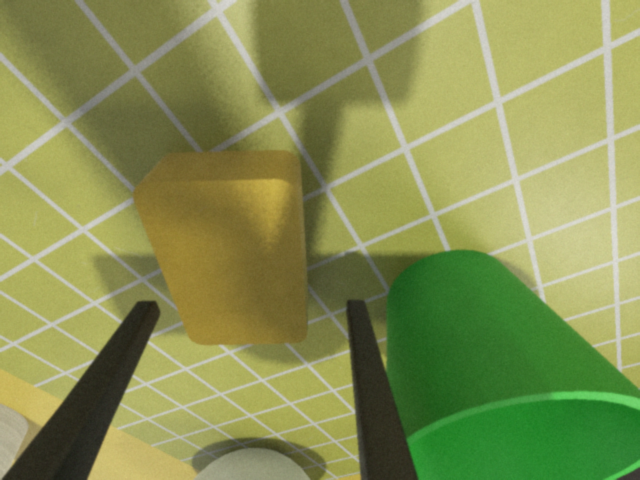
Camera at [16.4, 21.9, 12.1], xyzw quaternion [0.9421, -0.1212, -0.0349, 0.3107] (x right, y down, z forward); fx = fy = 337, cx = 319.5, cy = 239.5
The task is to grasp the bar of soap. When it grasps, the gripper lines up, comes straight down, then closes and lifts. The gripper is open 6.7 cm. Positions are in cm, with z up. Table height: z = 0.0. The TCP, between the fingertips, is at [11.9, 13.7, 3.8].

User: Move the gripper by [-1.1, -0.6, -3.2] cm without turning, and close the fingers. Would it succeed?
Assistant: Yes.

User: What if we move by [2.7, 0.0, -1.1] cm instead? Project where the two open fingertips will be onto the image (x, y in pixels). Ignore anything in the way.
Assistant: [236, 272] and [416, 271]

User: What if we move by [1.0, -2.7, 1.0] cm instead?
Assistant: [209, 370] and [388, 369]
